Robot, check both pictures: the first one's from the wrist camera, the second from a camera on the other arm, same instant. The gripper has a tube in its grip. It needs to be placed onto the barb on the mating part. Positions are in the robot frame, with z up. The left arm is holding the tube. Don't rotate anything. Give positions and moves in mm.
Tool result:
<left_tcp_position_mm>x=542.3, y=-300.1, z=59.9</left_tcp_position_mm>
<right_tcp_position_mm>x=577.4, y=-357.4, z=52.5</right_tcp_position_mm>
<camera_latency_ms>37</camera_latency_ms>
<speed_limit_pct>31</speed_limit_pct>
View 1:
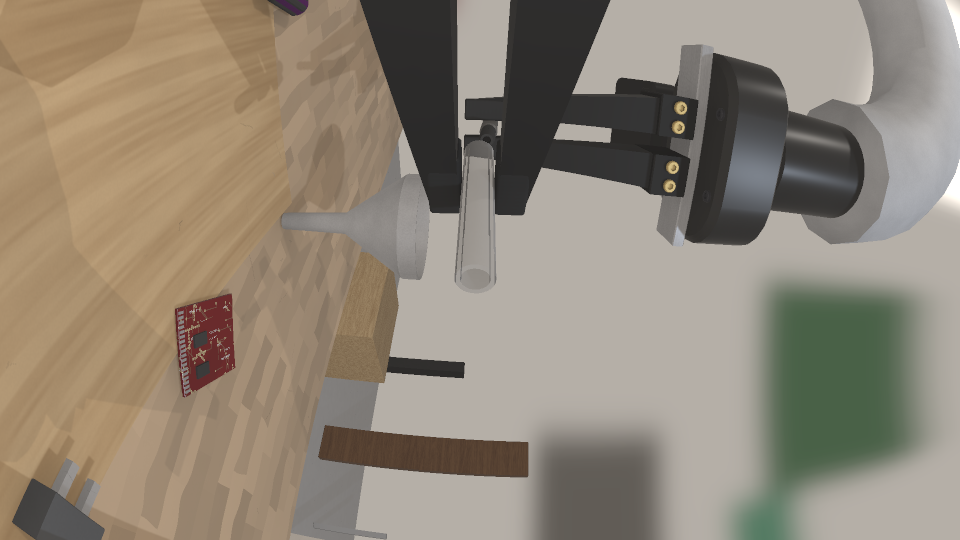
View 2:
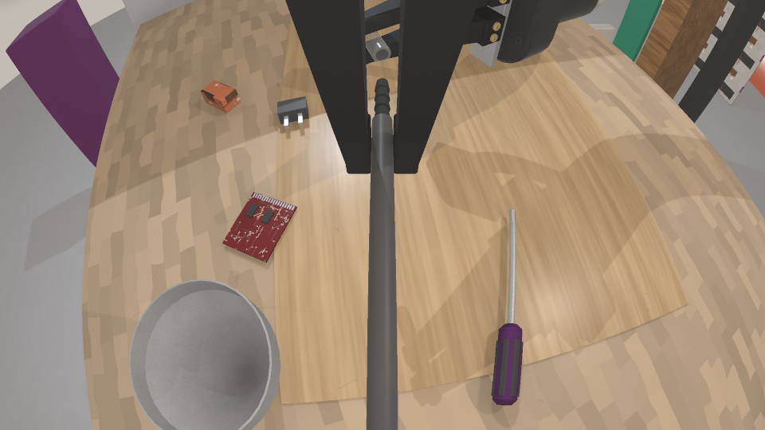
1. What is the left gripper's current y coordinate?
-300.1 mm
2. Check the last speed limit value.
31%
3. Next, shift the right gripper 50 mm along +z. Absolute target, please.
x=577.4, y=-357.4, z=102.5
